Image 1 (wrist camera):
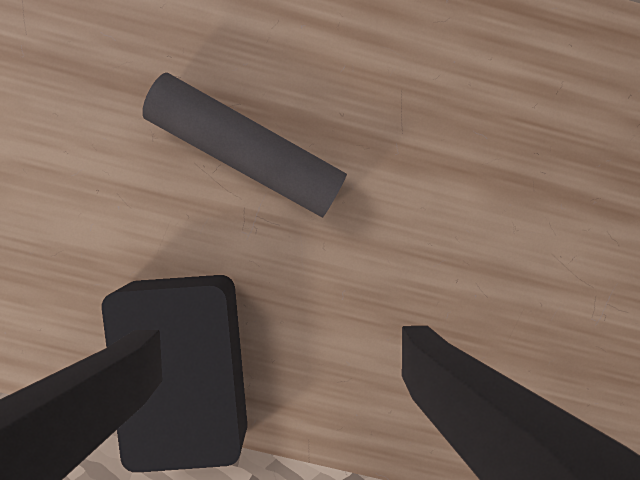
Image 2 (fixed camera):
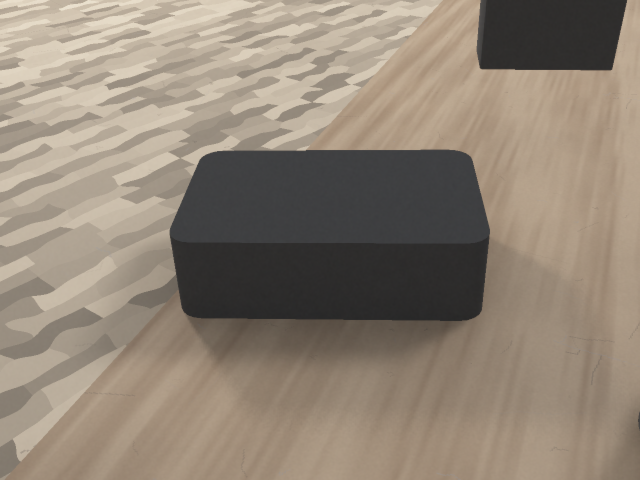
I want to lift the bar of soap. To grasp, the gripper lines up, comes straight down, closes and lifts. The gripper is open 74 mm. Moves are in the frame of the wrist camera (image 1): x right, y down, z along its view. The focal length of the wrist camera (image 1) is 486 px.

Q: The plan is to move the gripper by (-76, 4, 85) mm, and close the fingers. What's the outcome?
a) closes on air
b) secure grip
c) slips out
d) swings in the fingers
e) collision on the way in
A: e
